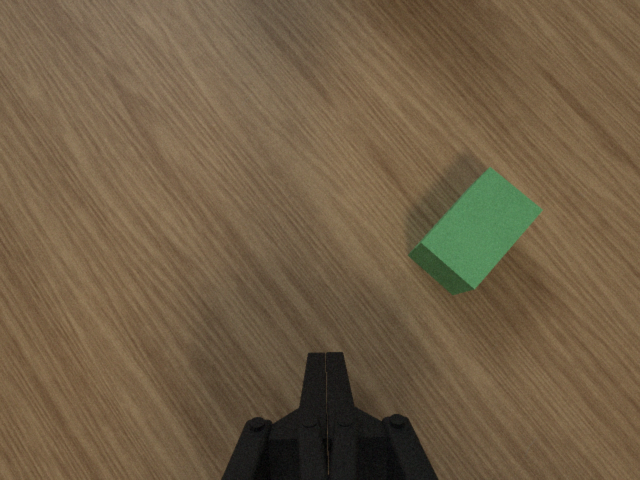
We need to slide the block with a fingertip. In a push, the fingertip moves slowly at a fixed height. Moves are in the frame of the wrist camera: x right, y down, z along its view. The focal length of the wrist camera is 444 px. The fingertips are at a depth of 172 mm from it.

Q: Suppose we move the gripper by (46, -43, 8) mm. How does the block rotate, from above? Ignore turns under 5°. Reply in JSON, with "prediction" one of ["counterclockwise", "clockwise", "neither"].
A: {"prediction": "neither"}

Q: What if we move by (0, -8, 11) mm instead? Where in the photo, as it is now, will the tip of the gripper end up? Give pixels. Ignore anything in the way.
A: (325, 349)

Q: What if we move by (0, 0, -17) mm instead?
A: (326, 390)

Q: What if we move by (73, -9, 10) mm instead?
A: (504, 345)

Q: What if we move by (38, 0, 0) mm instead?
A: (425, 375)
